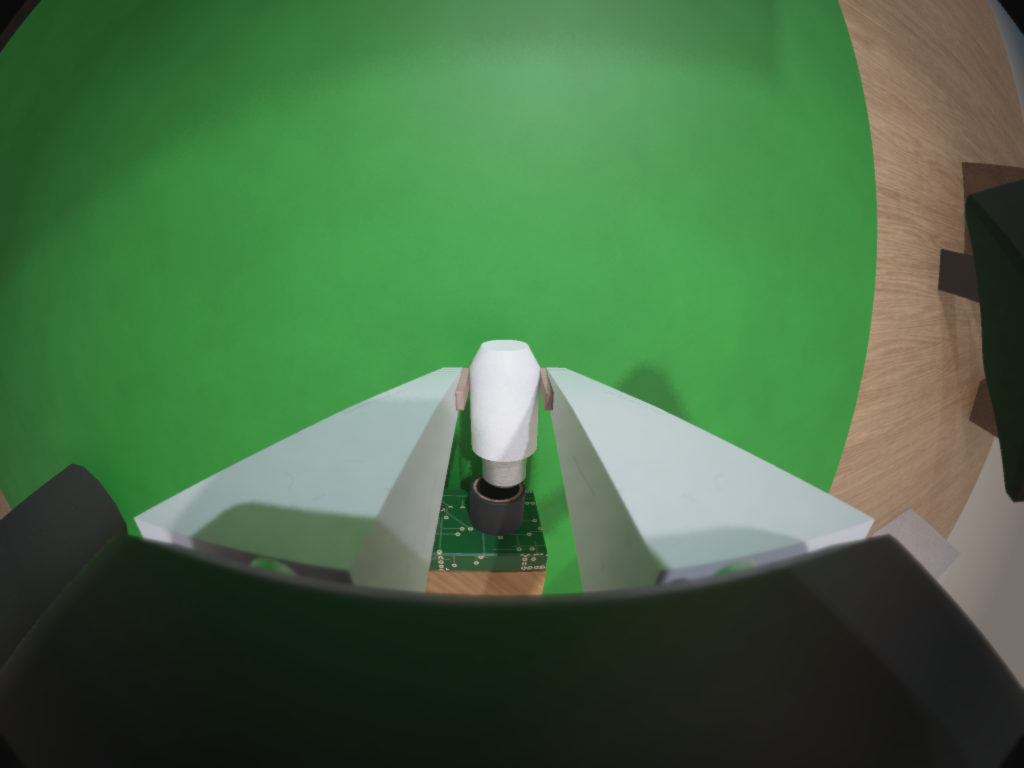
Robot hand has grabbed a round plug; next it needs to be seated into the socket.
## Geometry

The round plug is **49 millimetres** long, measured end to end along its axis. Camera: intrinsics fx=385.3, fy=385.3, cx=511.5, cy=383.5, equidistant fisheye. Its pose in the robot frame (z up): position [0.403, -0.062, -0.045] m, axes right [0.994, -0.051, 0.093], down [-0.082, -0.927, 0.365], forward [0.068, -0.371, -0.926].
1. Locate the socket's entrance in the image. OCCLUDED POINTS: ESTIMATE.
(498, 486)
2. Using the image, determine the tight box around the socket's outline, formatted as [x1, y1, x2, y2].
[476, 474, 519, 500]
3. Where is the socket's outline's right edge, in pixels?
(519, 488)
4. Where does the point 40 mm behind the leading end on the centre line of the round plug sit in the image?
(504, 371)
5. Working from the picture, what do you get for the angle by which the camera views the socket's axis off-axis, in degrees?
54°
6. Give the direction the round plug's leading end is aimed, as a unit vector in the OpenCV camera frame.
[-0.01, 0.94, 0.34]
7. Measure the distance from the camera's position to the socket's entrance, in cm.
13.9 cm
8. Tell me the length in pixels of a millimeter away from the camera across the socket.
1.6
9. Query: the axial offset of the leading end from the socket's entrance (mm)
3.1 mm
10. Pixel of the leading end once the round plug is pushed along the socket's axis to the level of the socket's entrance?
(503, 486)
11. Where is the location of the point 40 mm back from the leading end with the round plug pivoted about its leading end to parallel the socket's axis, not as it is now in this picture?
(512, 372)
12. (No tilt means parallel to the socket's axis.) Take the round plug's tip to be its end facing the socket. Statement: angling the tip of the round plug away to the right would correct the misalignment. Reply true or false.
false
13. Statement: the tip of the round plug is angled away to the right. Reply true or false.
true
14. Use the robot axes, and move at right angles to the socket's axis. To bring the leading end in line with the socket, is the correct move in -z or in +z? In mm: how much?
+z, 0.3 mm
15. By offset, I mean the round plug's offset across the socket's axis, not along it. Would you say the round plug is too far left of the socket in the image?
No
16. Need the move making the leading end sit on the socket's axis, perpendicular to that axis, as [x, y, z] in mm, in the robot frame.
[-2.0, 0.3, 0.3]
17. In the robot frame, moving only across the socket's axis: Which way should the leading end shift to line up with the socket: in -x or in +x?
-x
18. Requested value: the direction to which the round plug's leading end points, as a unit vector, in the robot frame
[-0.06, -1.00, 0.03]
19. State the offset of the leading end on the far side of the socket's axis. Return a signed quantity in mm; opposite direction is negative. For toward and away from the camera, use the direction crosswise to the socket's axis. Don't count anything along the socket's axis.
0.6
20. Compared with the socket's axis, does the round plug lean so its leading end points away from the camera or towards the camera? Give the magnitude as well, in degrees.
towards, 1°
